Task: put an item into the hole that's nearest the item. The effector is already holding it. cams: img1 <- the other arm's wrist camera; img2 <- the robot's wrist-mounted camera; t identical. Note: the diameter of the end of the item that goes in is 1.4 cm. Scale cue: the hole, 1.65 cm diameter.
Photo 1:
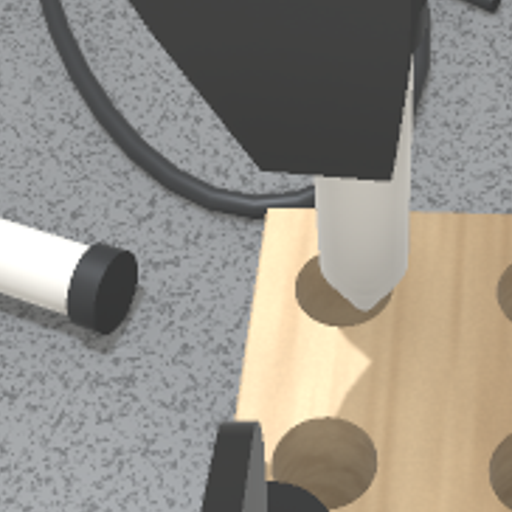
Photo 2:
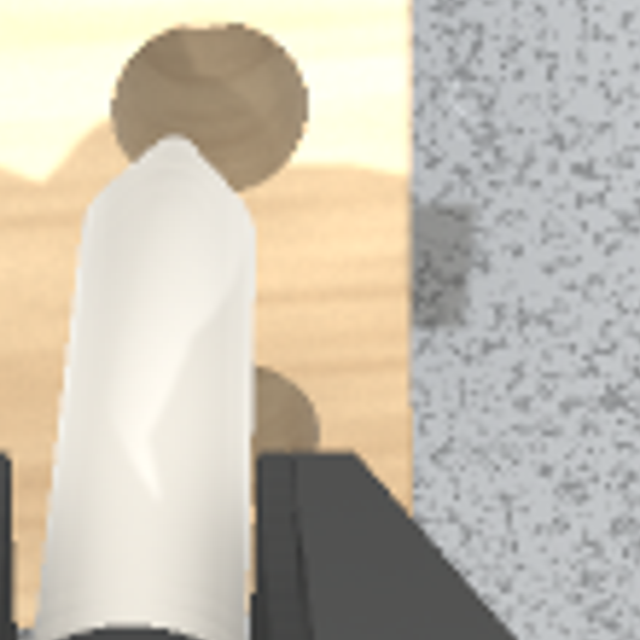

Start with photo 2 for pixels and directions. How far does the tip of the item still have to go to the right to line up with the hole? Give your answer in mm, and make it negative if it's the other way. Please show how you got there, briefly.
Leading end at (174, 154), hole at (209, 110)
Gap along the axis ≈ 0.3 mm
Pushed straight in, it lands at (174, 152)
Its miss has a component of 37.1 px to the left
Scale that way ≈ 11.94 px/mm
Offset = 37.1 / 11.94 = 3.1 mm
=> +3.1

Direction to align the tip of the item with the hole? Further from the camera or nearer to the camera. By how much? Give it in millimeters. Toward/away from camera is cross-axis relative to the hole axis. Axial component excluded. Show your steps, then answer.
Photo 2: leading end at (174, 154), hole at (209, 110)
Photo 1: leading end at (364, 301), hole at (344, 286)
Let g be the gap along the axis, d the offset away from photo 2's camera, and s the offset to the right in photo 2
s ≈ -3.1 mm
In photo 2 it looks 3.5 mm out along the axis: 0.47 g + 0.88 d + 0.01 s = 3.5
In photo 1 it looks -3.0 mm out along the axis: 0.59 g - 0.18 d + 0.79 s = -3.0
Solving: g = 0.2 mm, d = 3.9 mm
=> 3.9 mm nearer

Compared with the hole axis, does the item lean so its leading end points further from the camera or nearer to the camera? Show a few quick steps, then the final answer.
If it were straight, the item would be seen about 29° from end-on
It's seen about 32° from end-on
Its rear end leans 32 - 29 = 3° further from the camera, so its leading end points nearer to the camera
=> Nearer

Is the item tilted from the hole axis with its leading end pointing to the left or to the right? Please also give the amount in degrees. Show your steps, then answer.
Leading end at (174, 154)
50 mm back along its center line: (147, 548)
If it were straight, that would be at (183, 514)
The difference has a component of 37.8 px to the left
At about 14.66 px/mm, that's 37.8 / 14.66 = 2.6 mm
Its rear end leans asin(2.6 / 50) = 3° that way, so its leading end points to the right
=> 3 degrees right
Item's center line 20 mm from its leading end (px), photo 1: (363, 232)
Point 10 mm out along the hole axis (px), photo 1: (339, 249)
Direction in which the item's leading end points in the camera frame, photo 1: [-0.02, 0.51, 0.86]
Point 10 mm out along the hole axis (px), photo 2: (212, 169)
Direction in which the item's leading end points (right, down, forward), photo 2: [0.05, -0.66, 0.75]
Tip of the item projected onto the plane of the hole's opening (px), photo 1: (364, 302)
